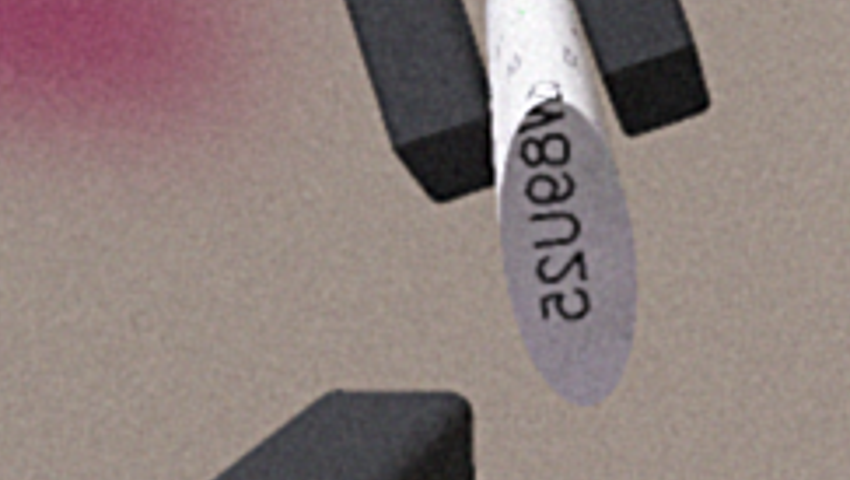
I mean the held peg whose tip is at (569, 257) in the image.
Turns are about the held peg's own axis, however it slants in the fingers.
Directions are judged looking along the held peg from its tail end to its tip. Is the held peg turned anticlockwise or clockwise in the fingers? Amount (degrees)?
13° anticlockwise
